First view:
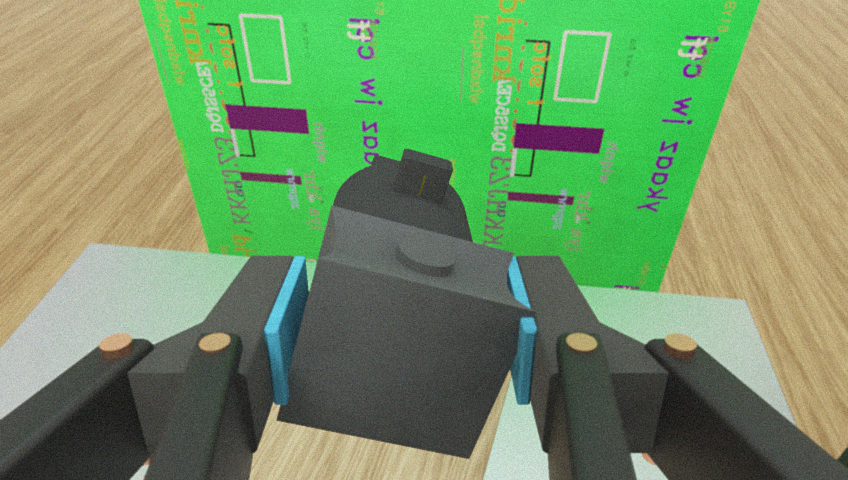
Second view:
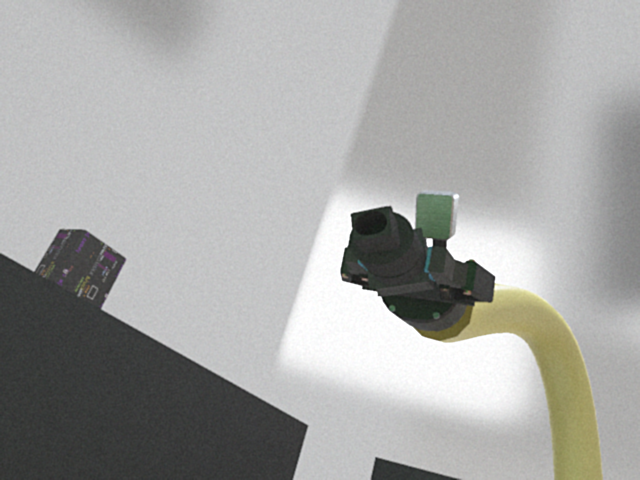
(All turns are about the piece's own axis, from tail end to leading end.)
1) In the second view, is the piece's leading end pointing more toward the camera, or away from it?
Toward
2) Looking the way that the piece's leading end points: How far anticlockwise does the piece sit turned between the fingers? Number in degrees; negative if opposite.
-17
